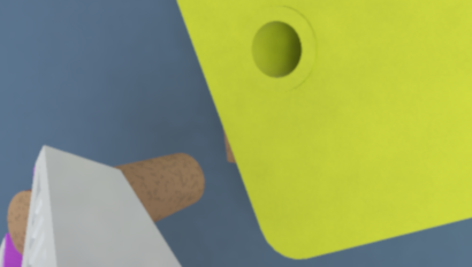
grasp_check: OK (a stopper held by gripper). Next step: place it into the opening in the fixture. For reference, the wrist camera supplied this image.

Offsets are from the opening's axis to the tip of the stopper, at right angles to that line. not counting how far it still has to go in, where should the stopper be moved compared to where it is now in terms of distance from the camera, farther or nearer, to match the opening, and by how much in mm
farther, 5.1 mm
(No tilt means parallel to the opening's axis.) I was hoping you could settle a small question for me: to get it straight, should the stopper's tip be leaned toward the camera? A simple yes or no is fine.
No
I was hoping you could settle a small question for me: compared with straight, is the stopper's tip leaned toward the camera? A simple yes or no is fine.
Yes
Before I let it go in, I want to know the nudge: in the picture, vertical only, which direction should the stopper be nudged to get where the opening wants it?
Up
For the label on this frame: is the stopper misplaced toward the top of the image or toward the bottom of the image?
Bottom
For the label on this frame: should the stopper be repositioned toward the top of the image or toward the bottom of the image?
Top
